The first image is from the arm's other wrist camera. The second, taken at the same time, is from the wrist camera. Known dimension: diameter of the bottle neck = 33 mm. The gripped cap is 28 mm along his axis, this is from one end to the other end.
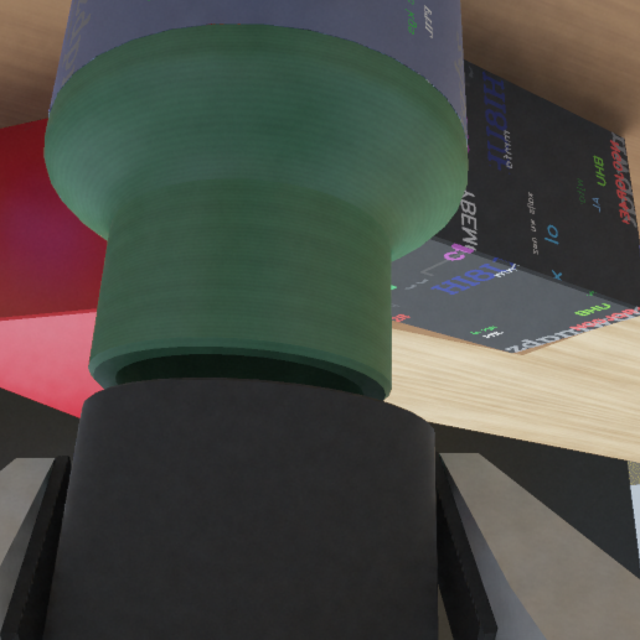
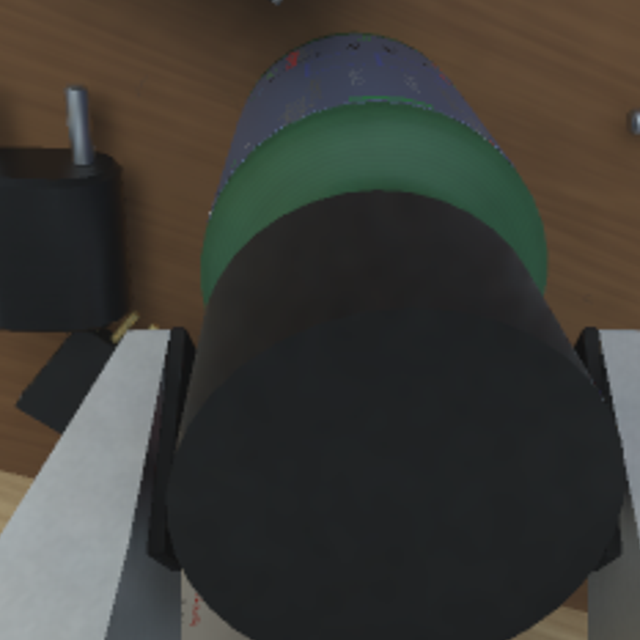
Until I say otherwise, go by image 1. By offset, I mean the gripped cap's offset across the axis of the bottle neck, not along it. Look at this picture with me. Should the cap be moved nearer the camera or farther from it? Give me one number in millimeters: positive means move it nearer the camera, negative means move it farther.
+3.8 mm

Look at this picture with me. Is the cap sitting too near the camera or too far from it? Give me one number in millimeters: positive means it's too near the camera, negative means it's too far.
-3.8 mm

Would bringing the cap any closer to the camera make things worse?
No

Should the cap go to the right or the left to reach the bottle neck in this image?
The left

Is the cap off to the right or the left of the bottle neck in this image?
The right

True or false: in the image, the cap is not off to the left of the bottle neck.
True
